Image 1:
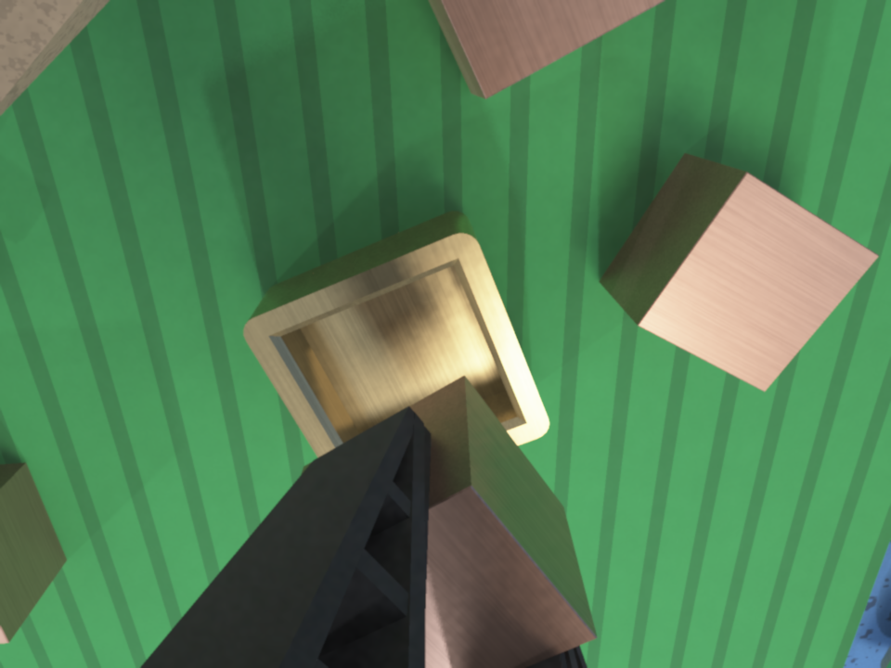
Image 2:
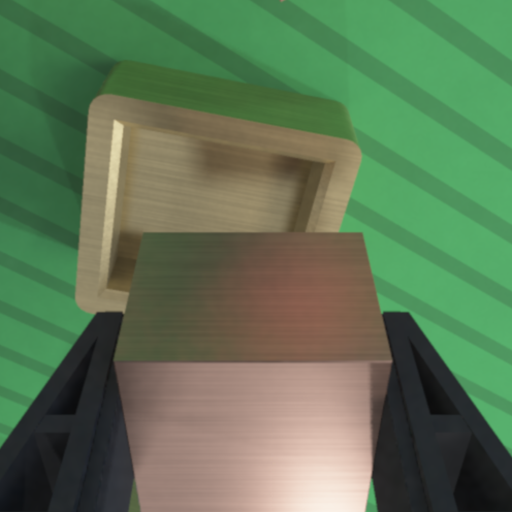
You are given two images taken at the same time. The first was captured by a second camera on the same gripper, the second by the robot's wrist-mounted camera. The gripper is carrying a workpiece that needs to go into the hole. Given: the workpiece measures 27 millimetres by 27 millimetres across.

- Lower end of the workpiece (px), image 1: x=436, y=486
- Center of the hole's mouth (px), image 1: x=404, y=381
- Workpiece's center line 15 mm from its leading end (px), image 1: x=435, y=569
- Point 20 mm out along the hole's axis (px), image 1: x=402, y=449
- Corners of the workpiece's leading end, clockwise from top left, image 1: x=303, y=465, x=464, y=374, x=563, y=506, x=413, y=578
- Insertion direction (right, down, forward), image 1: [-0.05, -0.41, 0.91]
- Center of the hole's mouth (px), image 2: x=208, y=233
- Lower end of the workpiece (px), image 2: x=252, y=312
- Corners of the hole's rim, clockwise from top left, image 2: x=121, y=128, x=325, y=166, x=281, y=321, x=105, y=293
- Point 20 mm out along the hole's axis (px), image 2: x=199, y=311
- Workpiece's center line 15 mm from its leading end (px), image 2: x=252, y=400
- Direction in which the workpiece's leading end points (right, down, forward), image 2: [0.00, -0.58, 0.81]
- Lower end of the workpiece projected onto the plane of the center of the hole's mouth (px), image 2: x=253, y=230
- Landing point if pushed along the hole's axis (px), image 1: x=431, y=409
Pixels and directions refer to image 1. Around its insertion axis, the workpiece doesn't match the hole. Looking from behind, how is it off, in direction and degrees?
Counter-clockwise by 11.4°
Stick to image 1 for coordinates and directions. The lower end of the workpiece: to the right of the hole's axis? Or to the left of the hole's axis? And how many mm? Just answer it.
4.7 mm right
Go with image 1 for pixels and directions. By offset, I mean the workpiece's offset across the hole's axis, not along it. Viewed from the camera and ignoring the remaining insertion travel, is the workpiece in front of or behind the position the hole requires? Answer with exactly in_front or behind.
behind
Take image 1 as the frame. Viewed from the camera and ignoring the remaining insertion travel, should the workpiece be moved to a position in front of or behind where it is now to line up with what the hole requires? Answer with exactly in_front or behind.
in_front
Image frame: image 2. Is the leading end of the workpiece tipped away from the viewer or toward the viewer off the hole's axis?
Toward
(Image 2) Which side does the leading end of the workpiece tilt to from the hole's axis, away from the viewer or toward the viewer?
Toward
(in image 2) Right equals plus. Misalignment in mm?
7.3 mm
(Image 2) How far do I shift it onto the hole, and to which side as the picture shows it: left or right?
7.3 mm to the left
